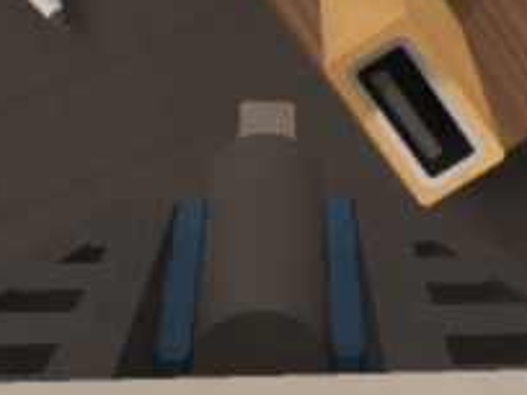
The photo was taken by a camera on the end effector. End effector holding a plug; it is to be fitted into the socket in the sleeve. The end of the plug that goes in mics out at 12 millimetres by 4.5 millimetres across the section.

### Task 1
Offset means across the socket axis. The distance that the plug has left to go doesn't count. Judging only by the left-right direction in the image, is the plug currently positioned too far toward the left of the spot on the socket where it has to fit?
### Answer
Yes
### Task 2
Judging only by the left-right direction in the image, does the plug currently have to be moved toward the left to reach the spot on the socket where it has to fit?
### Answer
No
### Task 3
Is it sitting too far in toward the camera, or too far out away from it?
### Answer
Too far out away from it
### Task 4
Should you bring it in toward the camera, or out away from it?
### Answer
In toward the camera
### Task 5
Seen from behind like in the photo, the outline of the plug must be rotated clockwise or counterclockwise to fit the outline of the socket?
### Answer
counterclockwise
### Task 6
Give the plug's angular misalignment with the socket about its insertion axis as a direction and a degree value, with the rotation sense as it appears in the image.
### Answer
clockwise 34 deg
